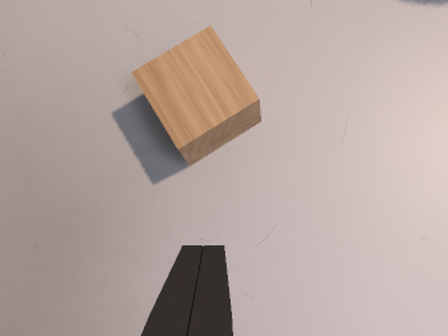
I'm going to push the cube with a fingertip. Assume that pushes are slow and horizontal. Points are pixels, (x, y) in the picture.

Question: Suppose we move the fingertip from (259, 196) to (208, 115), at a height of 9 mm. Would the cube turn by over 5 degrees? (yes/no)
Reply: no

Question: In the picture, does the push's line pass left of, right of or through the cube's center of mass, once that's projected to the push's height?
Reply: Through it

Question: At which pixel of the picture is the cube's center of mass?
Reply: (199, 98)
